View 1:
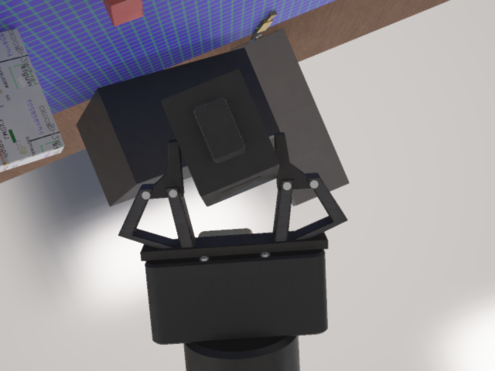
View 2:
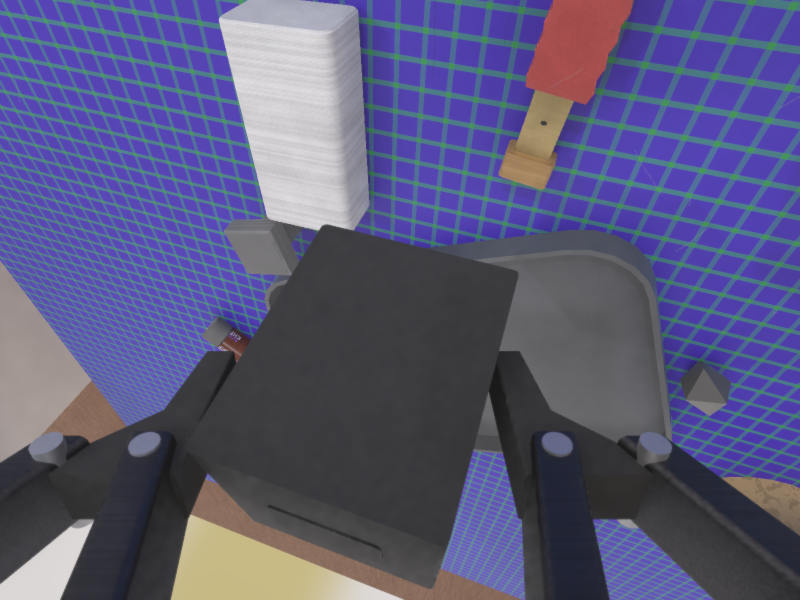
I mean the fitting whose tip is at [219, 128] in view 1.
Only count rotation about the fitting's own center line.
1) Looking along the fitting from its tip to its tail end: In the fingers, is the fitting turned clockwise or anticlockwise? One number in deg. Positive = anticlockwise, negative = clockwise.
+19
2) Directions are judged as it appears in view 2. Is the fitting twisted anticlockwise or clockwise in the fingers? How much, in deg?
clockwise, 19°
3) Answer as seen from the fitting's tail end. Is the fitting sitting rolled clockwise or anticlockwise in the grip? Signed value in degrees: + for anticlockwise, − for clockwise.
-19
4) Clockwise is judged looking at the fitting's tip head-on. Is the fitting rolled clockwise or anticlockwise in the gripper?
anticlockwise
